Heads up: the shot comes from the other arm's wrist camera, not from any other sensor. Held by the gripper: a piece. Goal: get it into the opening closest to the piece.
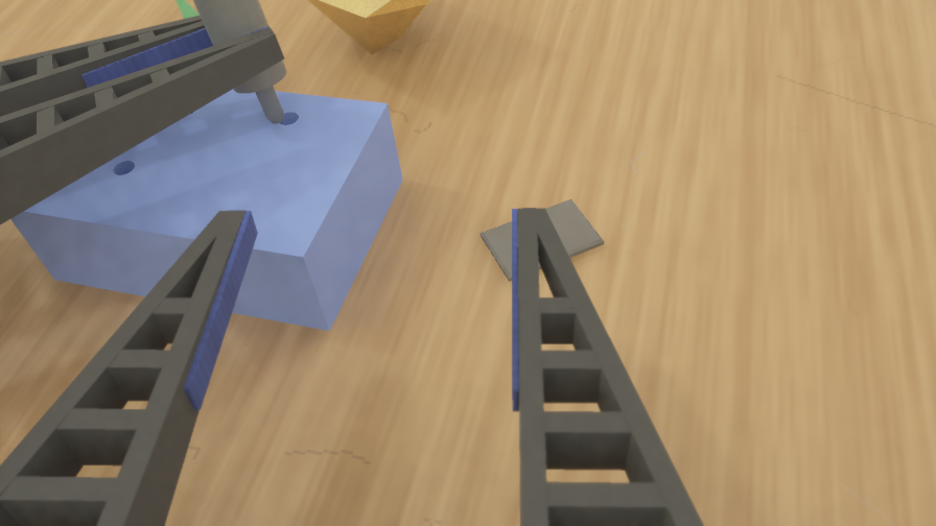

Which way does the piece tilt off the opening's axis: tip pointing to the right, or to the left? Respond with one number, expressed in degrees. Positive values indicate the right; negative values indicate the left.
4
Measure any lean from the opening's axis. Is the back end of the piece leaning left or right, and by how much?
Left, 4°
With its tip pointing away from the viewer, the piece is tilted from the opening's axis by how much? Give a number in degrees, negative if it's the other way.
-11
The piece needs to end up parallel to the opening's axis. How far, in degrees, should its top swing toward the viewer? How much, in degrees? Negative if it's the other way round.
11
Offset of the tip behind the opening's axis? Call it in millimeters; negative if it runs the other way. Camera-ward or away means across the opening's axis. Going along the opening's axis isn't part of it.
0
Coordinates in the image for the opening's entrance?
[288, 118]
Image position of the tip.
[277, 121]
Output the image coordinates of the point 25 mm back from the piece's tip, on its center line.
[235, 21]
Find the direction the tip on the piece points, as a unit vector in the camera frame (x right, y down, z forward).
[0.22, 0.76, 0.62]
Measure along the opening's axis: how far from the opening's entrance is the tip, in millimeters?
0 mm
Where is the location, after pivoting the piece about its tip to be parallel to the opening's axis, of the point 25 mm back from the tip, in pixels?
[246, 27]
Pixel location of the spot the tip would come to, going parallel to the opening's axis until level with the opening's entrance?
[278, 122]
